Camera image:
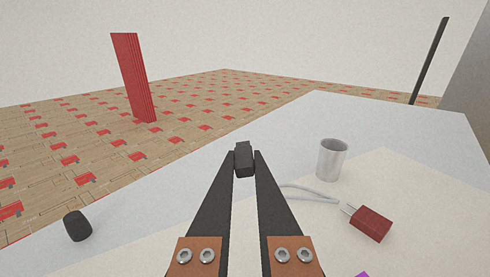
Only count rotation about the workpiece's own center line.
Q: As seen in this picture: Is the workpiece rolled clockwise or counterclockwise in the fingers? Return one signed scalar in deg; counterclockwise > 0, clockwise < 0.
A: 8
